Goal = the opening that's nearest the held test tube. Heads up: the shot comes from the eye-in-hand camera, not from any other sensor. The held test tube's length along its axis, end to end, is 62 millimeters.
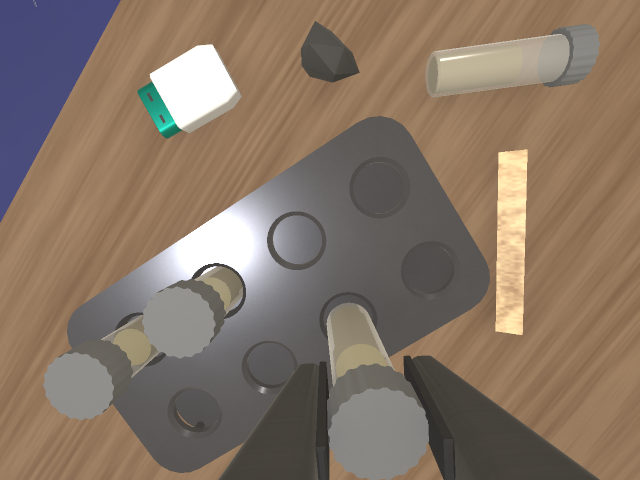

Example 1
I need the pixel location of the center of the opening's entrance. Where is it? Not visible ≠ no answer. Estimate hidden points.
[348, 320]

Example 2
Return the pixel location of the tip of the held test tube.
[348, 323]

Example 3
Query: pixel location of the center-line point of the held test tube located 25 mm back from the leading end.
[356, 352]

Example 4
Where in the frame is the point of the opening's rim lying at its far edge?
[352, 343]

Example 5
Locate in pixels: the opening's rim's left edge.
[323, 324]

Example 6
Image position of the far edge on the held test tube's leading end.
[351, 341]

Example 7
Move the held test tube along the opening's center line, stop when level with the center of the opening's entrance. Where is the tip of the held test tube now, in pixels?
[348, 322]

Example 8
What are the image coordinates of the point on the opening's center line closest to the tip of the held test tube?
[348, 320]

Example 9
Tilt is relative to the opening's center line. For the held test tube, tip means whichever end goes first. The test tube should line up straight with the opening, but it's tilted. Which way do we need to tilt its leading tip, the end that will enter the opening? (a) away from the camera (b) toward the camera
a
